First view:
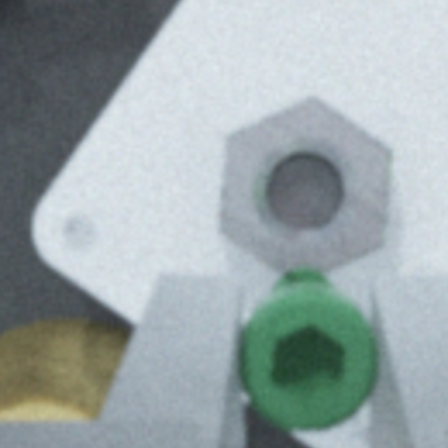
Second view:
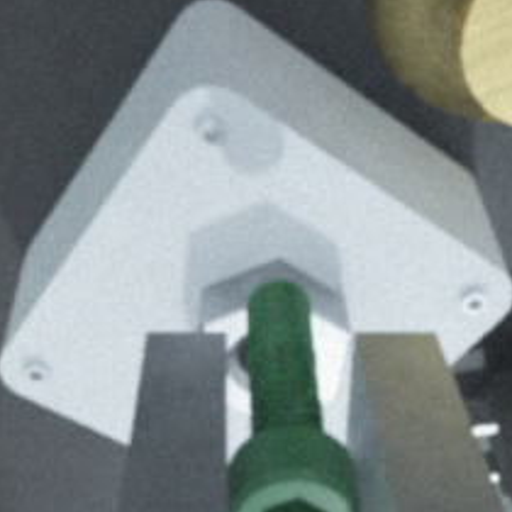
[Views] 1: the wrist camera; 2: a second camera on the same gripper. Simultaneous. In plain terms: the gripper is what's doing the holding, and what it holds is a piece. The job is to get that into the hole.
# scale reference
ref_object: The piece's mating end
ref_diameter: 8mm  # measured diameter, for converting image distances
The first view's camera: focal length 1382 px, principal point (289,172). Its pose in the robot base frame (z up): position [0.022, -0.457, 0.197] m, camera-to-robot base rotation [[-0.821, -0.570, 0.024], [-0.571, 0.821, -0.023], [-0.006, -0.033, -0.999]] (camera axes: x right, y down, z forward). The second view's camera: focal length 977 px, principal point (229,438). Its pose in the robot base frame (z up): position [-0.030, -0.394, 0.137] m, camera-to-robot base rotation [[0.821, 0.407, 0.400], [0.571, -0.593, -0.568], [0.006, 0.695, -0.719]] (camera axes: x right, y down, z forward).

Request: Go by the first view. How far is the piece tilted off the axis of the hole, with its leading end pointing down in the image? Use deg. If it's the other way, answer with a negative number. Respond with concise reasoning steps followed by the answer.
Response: Leading end at (303,301)
30 mm back along its center line: (307,347)
If it were straight, that would be at (305,321)
The difference has a component of 26.2 px down in the image
At about 10.91 px/mm, that's 26.2 / 10.91 = 2.4 mm
Its tail end leans asin(2.4 / 30) = 5° that way, so its leading end points up in the image
Final answer: -5
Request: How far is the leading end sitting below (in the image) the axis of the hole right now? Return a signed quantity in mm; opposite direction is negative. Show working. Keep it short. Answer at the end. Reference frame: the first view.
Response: Leading end at (303,301), hole at (305,190)
Gap along the axis ≈ 4.3 mm
Pushed straight in, it lands at (303,299)
Its miss has a component of 108.8 px down in the image
Scale that way ≈ 8.56 px/mm
Offset = 108.8 / 8.56 = 12.7 mm
Final answer: +12.7
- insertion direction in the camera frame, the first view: [0.01, 0.03, 1.00]
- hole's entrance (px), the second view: (271,362)
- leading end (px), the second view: (278,305)
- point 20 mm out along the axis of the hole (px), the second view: (278,469)
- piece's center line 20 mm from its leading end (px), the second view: (285,404)
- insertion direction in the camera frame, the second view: [-0.01, -0.70, 0.72]
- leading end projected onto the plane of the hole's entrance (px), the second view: (276,284)
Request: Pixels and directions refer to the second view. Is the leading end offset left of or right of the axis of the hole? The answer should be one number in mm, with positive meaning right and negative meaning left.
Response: +1.3
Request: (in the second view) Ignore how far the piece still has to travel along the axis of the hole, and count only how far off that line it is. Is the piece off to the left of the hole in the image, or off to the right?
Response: It's off to the right.
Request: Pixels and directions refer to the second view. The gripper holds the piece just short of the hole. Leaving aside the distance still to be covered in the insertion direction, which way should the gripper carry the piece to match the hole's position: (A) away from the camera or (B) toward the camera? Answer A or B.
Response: A
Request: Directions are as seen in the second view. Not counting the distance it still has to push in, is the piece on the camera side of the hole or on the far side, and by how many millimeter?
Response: On the camera side, 12.6 mm.
